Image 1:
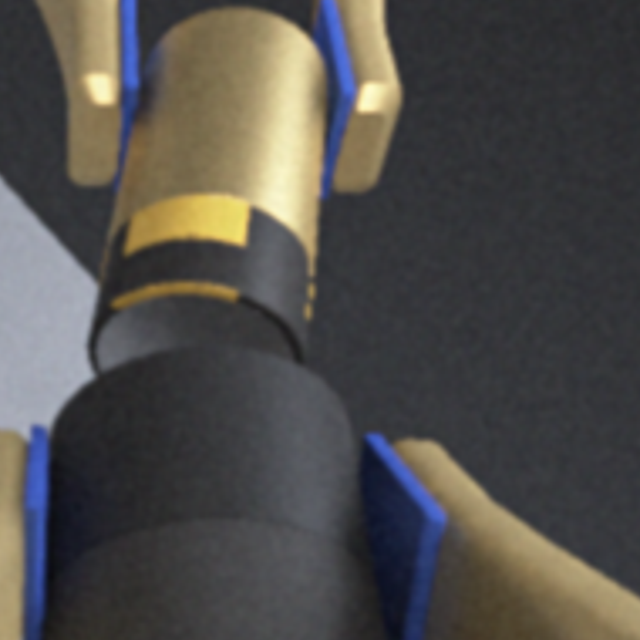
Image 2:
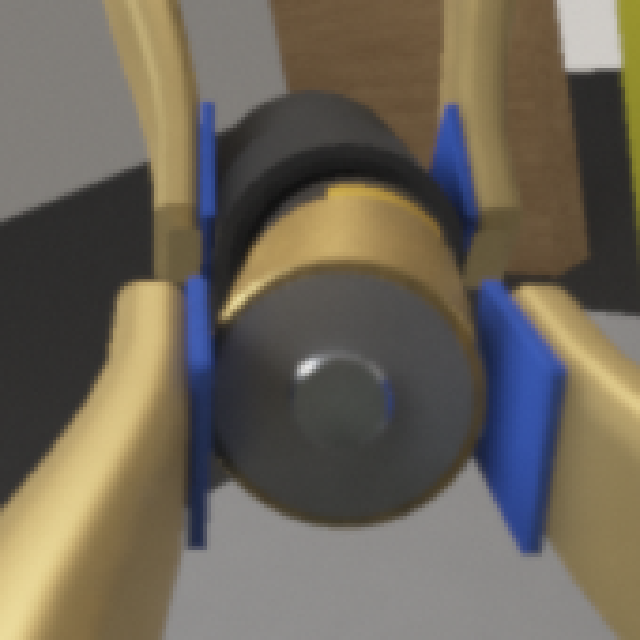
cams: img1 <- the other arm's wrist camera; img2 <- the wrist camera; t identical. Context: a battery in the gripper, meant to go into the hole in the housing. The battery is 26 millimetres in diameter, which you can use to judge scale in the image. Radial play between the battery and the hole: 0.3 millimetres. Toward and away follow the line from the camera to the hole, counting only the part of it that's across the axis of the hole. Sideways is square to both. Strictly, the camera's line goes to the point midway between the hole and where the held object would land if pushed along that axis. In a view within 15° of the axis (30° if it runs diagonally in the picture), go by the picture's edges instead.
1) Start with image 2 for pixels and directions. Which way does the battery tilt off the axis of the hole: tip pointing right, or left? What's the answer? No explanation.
Right

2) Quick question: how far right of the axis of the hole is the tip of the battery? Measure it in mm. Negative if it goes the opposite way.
0.9

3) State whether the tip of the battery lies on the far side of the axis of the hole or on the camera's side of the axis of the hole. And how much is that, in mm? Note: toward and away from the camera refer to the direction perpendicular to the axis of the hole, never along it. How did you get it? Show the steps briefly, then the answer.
Image 2: tip at (351,278), hole at (339,267)
Image 1: tip at (193,363), hole at (196,452)
Let g be the gap along the axis, d the offset away from image 2's camera, and s the offset to the right in image 2
s ≈ 0.9 mm
In image 2 it looks 1.9 mm out along the axis: 0.31 g + 0.95 d - 0.01 s = 1.9
In image 1 it looks 10.5 mm out along the axis: 0.78 g - 0.51 d + 0.36 s = 10.5
Solving: g = 11.8 mm, d = -1.9 mm
Answer: Camera's side, 1.9 mm

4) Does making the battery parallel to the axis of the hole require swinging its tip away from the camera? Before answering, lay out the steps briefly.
Tip at (351,278)
50 mm back along its center line: (340,399)
If it were straight, that would be at (423,442)
The difference has a component of 67.5 px towards the camera
At about 10.0 px/mm, that's 67.5 / 10.0 = 6.8 mm
Its rear end leans asin(6.8 / 50) = 8° that way, so its tip points away from the camera
Answer: No
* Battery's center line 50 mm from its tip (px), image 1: (233,90)
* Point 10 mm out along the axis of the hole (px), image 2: (348,290)
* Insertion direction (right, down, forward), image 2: [0.04, -0.37, 0.93]
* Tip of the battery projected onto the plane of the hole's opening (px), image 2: (340,253)
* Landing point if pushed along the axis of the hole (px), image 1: (198,440)

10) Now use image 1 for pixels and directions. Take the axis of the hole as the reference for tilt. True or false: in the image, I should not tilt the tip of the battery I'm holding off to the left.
True
